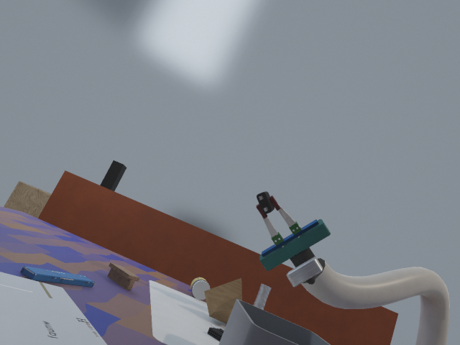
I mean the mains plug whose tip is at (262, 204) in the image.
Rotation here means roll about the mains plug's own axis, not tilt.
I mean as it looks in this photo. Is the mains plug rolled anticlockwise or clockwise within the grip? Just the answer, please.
clockwise
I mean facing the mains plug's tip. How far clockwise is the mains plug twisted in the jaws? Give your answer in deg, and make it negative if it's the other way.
10.0
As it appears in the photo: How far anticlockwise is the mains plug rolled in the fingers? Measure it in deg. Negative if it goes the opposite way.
-10.0
